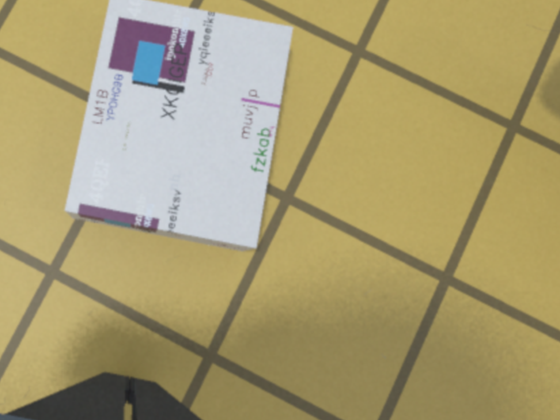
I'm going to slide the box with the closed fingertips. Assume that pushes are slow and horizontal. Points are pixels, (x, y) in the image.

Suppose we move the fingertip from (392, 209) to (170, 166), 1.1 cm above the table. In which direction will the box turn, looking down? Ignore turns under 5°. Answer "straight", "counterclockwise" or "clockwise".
clockwise
